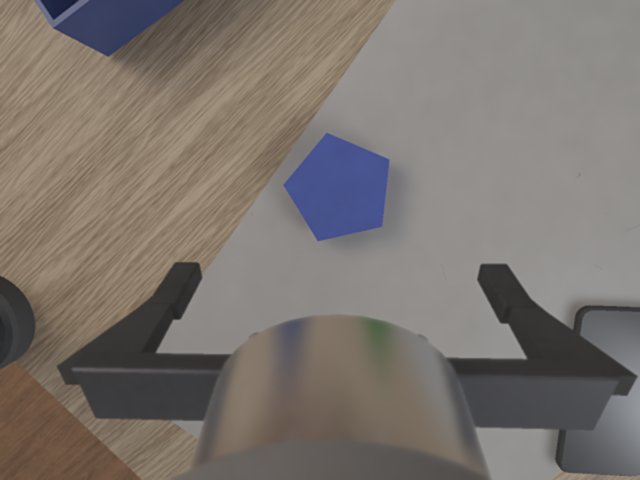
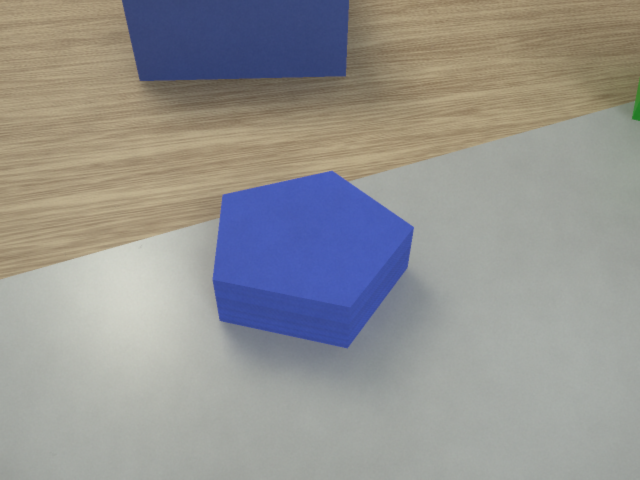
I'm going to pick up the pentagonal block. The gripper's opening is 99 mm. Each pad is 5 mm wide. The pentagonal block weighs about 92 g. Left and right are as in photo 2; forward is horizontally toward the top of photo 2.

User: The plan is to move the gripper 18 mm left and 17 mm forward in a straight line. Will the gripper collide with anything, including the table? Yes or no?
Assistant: No
